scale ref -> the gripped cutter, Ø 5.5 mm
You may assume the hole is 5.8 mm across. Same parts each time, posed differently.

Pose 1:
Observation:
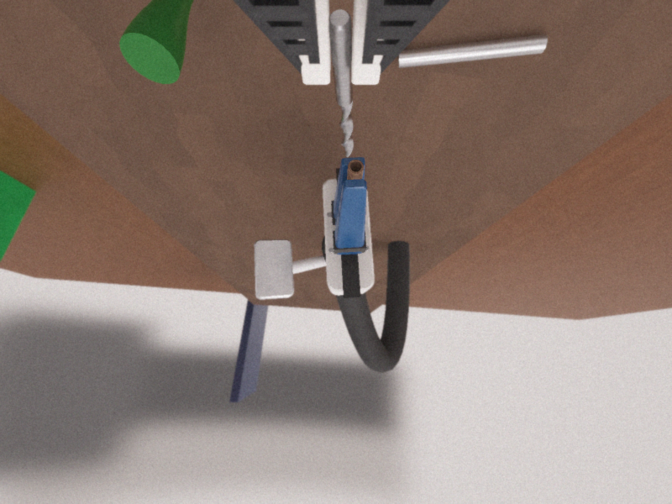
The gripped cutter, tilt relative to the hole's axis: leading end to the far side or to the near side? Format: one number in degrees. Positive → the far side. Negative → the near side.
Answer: 4

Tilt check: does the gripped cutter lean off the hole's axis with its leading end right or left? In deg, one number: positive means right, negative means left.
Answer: 3

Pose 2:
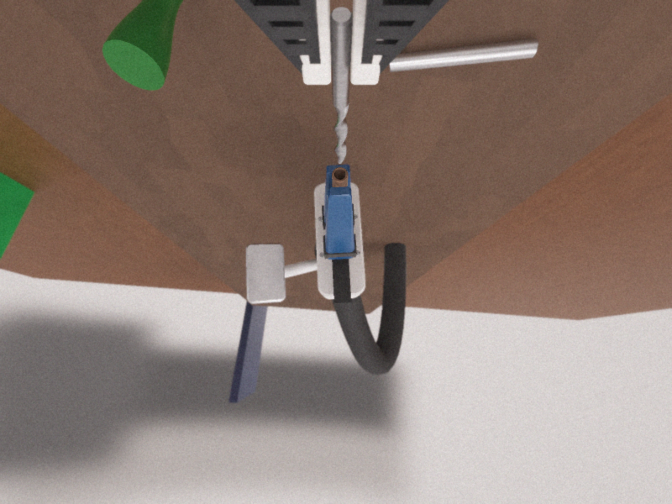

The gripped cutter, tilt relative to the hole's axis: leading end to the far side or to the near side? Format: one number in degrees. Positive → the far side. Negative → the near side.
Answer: 0

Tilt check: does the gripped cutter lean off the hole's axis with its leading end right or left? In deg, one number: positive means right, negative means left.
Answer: 0

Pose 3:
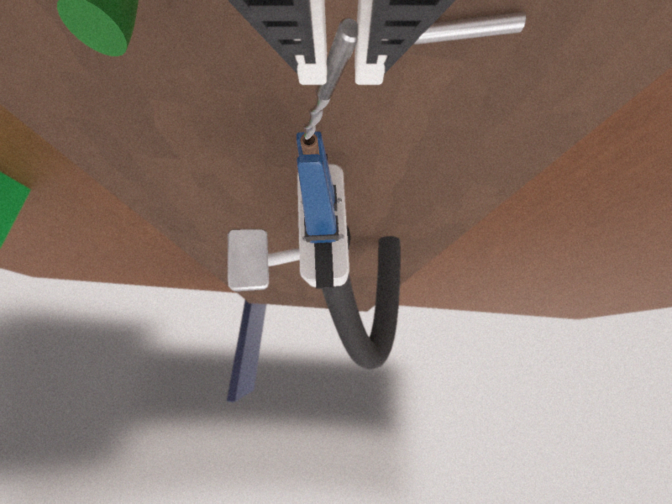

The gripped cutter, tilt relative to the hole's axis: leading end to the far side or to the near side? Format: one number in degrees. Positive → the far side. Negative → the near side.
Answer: 16

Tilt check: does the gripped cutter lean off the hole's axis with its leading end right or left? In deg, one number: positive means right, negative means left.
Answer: -13

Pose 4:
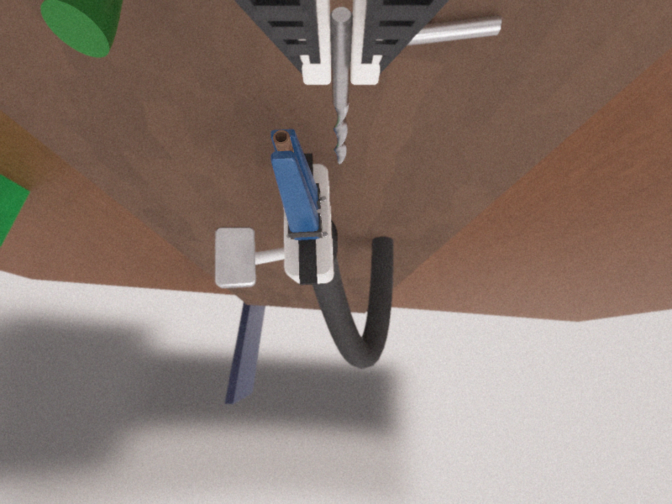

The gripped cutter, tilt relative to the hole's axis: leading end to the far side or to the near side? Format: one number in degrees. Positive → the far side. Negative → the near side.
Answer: 0

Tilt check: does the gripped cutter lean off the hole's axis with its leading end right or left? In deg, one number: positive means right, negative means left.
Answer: 0

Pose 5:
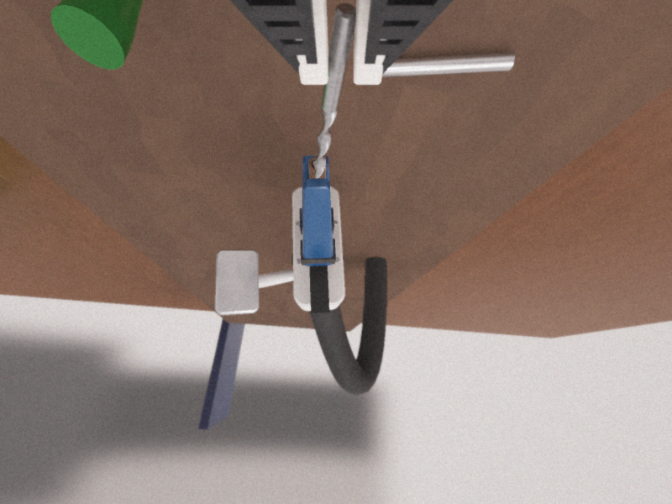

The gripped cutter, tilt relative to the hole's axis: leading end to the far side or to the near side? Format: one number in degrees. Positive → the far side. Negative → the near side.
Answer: -6

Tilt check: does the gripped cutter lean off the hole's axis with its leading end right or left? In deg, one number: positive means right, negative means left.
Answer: -7

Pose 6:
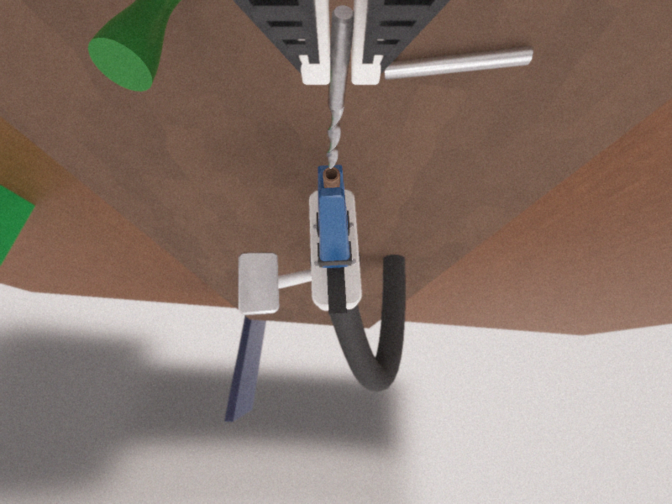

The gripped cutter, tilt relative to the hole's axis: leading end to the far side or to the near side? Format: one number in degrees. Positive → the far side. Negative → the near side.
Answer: 0

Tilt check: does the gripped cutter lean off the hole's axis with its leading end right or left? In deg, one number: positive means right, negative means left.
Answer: -4

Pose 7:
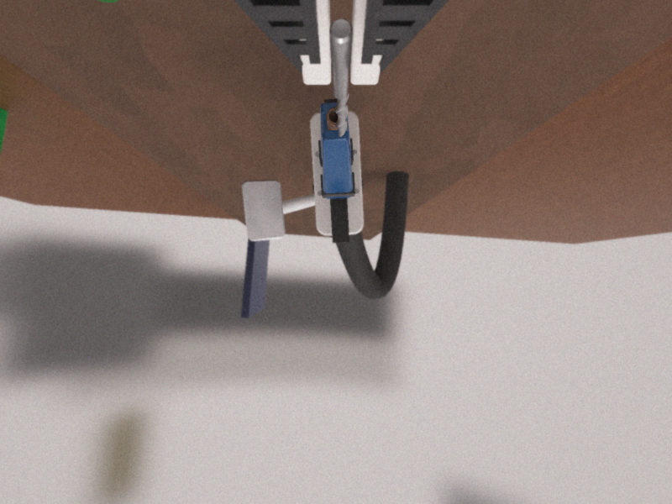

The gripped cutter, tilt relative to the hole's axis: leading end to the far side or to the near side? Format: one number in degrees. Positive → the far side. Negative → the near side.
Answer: 0

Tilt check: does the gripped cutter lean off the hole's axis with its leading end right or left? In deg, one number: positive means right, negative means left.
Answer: 0

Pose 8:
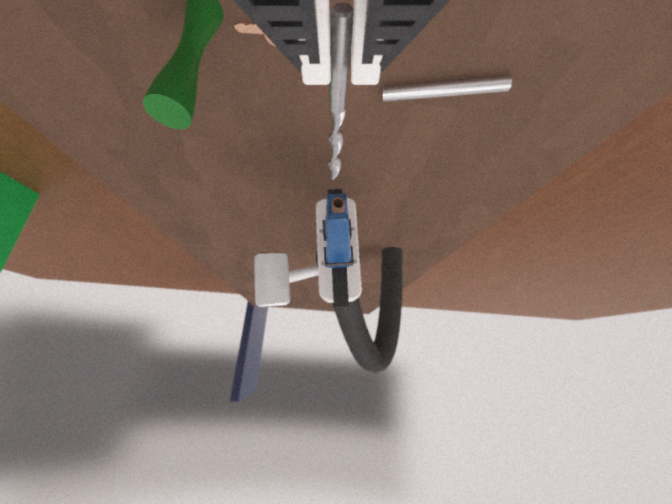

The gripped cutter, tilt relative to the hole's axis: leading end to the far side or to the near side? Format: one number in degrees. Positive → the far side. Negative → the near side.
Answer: -10

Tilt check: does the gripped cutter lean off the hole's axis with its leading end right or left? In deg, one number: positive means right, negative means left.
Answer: -3
